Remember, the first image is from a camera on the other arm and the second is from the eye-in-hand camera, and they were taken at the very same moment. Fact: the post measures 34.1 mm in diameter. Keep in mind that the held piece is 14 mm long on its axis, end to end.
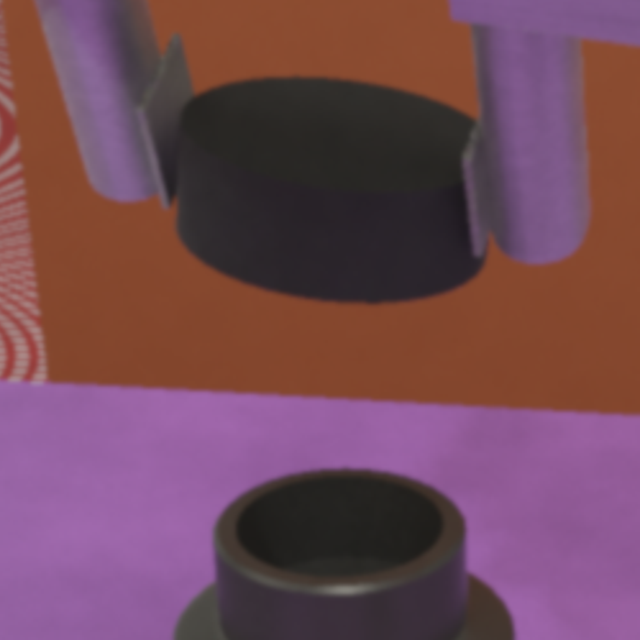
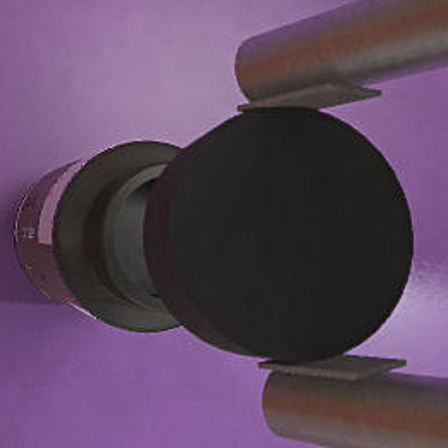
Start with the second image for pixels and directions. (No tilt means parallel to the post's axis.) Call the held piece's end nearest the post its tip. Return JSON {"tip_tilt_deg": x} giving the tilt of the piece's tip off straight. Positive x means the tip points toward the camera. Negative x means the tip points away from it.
{"tip_tilt_deg": -3}
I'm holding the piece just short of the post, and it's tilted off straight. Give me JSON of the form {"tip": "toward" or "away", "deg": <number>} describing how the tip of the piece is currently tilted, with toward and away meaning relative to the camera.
{"tip": "away", "deg": 3}
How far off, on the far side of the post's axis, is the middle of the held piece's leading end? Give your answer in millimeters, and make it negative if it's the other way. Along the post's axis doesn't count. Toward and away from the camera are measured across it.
-1.4
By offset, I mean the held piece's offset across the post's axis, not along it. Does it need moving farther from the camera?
Yes.
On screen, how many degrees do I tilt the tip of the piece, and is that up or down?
6°, up
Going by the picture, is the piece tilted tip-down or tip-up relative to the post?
tip-down
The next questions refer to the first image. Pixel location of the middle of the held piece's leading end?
(332, 240)
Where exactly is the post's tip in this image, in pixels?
(339, 524)
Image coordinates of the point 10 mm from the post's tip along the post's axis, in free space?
(336, 458)
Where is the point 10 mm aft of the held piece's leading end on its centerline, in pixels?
(338, 163)
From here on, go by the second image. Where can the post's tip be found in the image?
(174, 237)
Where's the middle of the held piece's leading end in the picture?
(253, 239)
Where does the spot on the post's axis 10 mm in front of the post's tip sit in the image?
(191, 237)
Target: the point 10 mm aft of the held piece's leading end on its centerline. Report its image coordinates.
(281, 233)
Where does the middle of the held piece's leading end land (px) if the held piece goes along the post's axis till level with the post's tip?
(168, 236)
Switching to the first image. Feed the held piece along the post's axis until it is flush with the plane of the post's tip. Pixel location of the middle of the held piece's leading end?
(344, 520)
